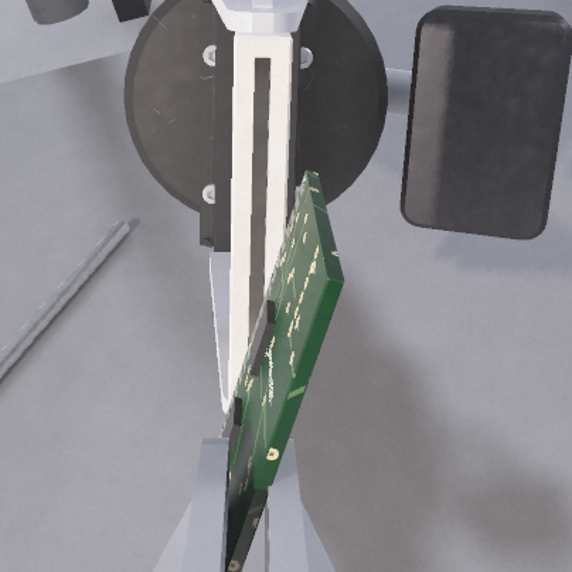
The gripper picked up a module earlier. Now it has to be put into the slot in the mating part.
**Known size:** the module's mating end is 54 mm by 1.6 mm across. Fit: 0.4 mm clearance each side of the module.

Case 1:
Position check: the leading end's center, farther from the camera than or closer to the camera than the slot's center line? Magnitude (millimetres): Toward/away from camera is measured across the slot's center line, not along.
11.4 mm farther
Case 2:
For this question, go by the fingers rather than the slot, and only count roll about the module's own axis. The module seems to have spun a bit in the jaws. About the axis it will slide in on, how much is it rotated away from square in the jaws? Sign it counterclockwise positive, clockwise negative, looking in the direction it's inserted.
-15°
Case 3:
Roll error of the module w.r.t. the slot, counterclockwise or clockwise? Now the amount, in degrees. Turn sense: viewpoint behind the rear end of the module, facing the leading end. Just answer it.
15 degrees clockwise
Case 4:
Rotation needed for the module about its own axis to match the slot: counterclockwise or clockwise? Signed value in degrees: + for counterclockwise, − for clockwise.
15
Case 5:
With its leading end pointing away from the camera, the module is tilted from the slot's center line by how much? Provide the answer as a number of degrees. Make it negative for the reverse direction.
0
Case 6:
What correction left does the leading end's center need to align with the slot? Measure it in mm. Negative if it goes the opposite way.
-0.8
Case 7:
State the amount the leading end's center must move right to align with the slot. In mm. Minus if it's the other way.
0.8
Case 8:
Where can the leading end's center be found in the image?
(252, 351)
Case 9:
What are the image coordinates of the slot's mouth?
(258, 243)
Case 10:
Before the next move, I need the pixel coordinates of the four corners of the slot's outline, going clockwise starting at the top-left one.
(254, 57), (271, 58), (261, 406), (246, 406)
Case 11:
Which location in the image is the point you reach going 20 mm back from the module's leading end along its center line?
(251, 436)
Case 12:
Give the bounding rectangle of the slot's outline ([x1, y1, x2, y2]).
[246, 57, 271, 406]
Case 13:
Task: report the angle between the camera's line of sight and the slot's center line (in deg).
21
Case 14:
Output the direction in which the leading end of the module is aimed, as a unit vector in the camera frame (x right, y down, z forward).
[0.00, -0.30, 0.95]
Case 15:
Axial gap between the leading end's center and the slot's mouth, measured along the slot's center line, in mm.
11.7 mm
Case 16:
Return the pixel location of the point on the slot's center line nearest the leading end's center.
(258, 274)
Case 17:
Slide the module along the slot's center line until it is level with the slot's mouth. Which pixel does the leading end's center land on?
(252, 314)
